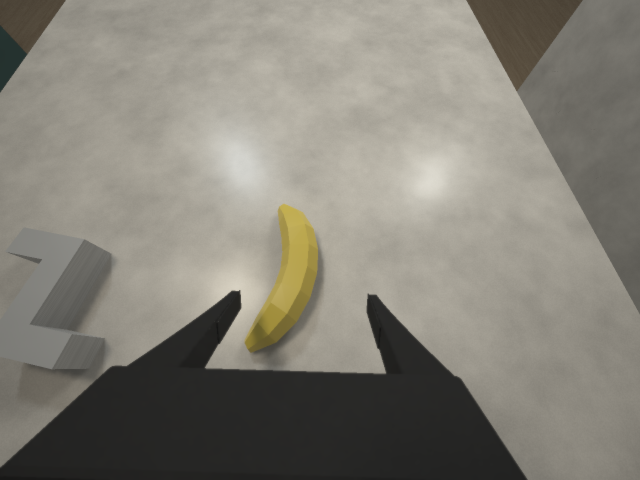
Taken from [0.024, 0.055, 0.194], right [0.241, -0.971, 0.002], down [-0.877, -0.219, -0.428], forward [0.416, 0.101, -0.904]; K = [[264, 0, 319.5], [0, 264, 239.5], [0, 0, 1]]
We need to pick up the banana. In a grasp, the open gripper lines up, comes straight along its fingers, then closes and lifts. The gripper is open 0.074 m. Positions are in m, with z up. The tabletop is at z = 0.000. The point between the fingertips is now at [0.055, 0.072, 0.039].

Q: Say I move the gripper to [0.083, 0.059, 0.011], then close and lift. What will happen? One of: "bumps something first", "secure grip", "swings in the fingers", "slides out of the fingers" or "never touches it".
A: bumps something first

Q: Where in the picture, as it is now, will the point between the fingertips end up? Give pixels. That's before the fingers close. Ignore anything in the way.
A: [334, 275]

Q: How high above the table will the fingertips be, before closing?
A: 0.011 m

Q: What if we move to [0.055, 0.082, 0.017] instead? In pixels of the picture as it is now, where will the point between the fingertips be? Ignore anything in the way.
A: [291, 304]

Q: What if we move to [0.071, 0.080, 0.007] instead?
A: [301, 285]
